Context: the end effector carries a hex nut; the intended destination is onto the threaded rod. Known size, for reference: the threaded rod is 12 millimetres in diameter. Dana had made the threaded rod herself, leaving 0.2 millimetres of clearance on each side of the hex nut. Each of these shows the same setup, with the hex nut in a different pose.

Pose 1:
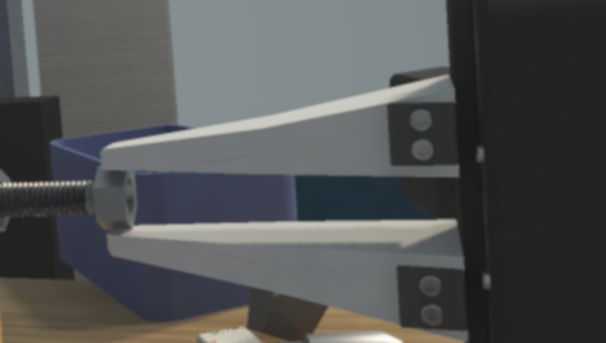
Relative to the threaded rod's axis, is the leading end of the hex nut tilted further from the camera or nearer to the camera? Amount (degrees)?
0°
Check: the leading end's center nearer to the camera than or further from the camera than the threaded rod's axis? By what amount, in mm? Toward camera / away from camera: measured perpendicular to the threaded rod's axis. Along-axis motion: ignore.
0.0 mm
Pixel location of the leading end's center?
[100, 197]
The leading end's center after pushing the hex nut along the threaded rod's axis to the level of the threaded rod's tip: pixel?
[92, 197]

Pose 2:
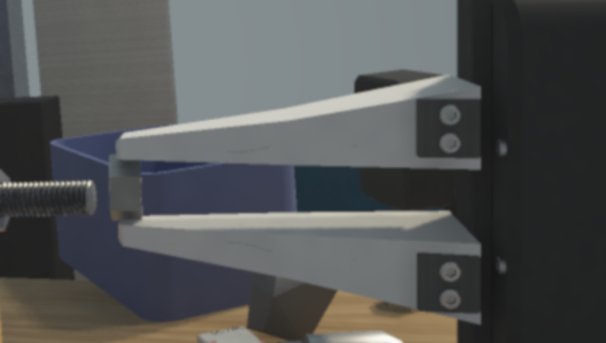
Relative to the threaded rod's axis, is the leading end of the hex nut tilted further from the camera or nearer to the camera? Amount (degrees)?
nearer, 11°
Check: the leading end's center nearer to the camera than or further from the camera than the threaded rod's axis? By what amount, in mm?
nearer, 2.3 mm
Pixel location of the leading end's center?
[110, 187]
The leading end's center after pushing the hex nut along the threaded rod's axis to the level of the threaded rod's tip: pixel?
[90, 188]

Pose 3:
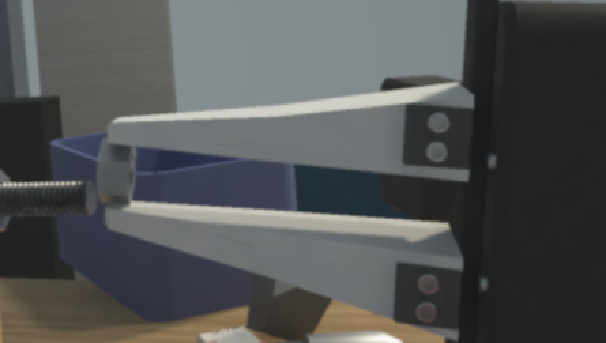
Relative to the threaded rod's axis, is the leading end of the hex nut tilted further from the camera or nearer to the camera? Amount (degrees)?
nearer, 5°
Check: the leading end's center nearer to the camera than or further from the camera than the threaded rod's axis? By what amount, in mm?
nearer, 1.6 mm
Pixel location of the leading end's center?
[101, 170]
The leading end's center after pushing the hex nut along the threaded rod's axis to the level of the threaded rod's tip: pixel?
[90, 171]

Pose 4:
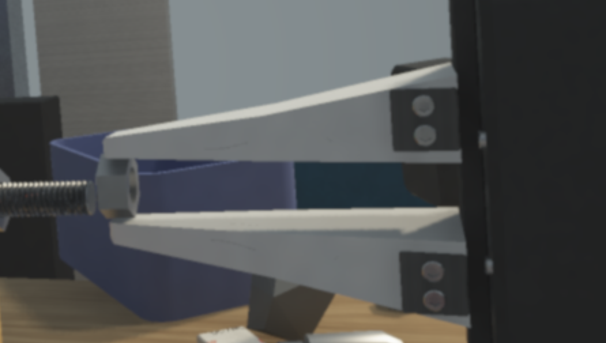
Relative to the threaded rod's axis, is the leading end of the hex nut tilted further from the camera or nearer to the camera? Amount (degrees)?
0°
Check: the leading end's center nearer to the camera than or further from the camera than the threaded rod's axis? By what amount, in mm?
further, 0.4 mm
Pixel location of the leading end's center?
[103, 186]
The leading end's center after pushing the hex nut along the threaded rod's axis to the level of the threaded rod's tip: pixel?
[92, 186]

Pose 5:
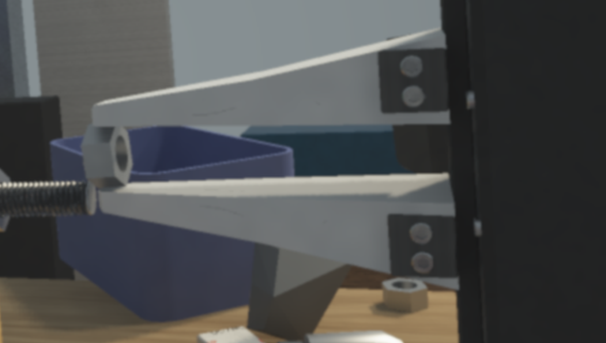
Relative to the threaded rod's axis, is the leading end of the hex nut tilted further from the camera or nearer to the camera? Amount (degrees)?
further, 6°
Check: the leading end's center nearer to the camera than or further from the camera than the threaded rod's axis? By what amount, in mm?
nearer, 2.9 mm
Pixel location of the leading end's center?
[93, 156]
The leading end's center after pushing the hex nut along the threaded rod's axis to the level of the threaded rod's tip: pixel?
[88, 156]

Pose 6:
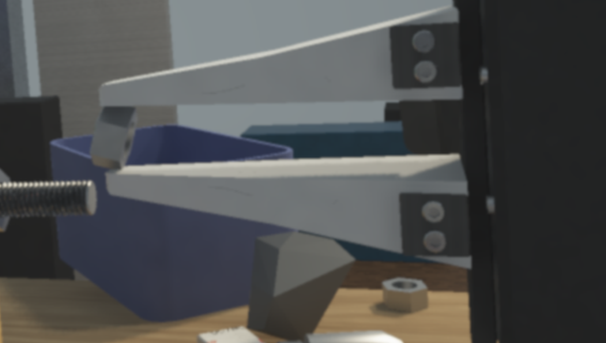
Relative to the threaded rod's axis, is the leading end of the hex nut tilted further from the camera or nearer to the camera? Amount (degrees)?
nearer, 4°
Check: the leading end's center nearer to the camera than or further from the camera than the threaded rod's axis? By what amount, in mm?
nearer, 5.5 mm
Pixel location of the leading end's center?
[99, 132]
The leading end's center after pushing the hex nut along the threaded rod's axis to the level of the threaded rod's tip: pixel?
[85, 133]

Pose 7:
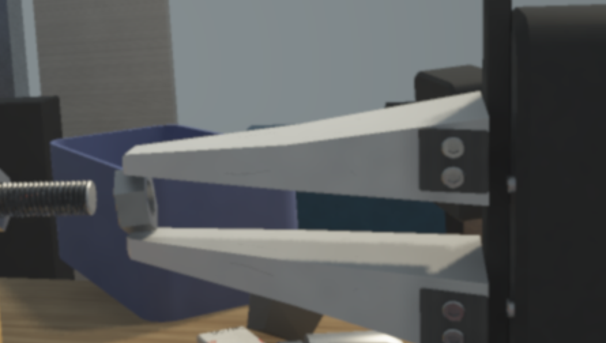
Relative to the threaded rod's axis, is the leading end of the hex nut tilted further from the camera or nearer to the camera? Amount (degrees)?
nearer, 1°
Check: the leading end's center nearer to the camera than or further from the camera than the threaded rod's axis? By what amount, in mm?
further, 1.1 mm
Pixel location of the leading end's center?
[121, 202]
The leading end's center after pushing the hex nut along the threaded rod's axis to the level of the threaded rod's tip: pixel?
[93, 203]

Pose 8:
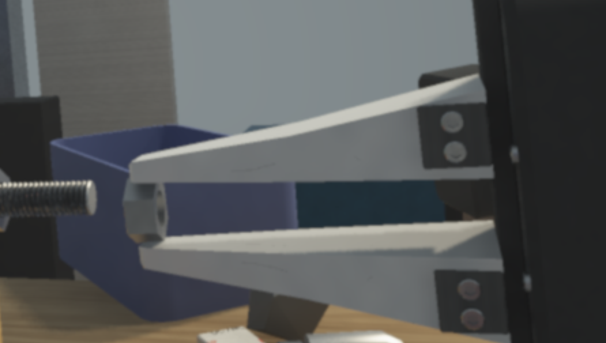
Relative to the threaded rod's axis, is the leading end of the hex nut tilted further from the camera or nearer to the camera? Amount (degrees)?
further, 2°
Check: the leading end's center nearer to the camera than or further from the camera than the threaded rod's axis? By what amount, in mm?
further, 2.9 mm
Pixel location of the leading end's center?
[131, 210]
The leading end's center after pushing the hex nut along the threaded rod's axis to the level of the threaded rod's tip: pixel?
[94, 211]
